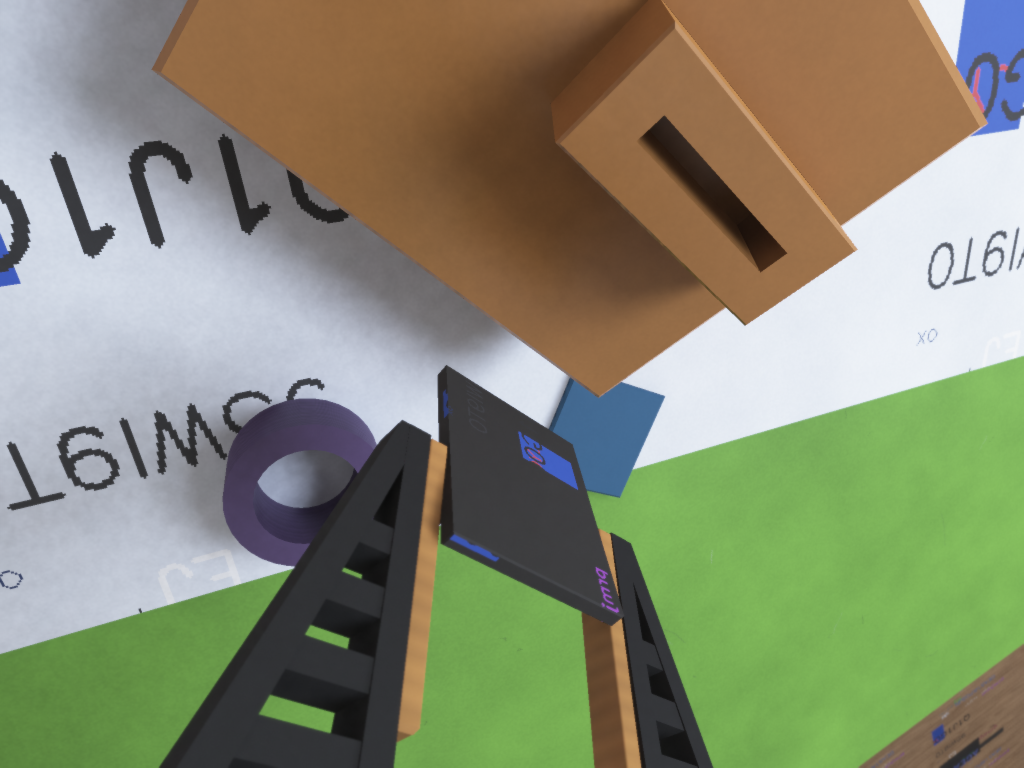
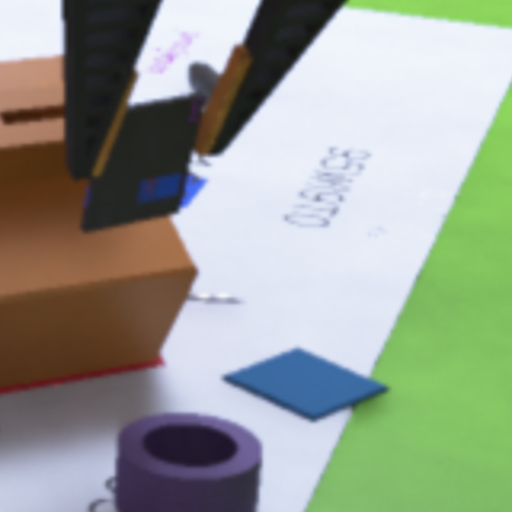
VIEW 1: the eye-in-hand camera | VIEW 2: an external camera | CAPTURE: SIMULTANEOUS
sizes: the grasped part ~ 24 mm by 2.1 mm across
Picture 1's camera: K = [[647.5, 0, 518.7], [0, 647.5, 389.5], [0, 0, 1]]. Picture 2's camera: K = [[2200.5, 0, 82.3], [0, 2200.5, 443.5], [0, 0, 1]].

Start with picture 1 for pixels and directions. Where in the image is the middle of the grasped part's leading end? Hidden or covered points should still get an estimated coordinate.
[508, 410]

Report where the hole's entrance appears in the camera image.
[716, 200]

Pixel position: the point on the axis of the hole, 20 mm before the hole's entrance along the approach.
[761, 294]

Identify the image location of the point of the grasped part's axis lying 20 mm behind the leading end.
[525, 505]

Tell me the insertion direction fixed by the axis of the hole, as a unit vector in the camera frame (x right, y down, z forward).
[0.00, -0.68, 0.73]

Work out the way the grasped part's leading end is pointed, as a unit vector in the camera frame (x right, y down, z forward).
[-0.12, -0.54, 0.83]

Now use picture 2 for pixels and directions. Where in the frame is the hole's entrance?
[51, 112]

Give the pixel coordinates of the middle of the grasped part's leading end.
[130, 221]

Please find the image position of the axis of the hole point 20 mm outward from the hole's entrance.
[74, 51]

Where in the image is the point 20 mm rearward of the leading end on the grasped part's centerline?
[145, 148]

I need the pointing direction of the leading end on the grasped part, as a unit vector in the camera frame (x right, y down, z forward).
[-0.15, 0.71, 0.69]

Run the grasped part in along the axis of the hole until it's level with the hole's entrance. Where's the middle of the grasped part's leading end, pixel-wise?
[121, 242]

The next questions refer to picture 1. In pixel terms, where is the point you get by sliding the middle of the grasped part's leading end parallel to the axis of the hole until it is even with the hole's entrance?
[508, 377]

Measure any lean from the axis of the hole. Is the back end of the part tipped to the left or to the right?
right

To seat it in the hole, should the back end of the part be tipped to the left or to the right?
left

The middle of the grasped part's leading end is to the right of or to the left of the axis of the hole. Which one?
Left

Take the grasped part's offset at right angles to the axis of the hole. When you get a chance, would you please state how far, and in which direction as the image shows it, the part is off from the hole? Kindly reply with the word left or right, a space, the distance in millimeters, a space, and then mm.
left 31.8 mm

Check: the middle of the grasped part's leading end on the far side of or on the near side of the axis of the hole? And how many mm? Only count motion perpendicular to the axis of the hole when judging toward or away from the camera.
Far side, 23.0 mm

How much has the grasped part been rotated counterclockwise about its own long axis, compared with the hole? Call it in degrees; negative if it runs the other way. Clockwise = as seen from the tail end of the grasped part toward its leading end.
3

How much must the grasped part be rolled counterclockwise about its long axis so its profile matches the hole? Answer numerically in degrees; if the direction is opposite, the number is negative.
-3

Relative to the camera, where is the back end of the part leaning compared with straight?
Toward the camera
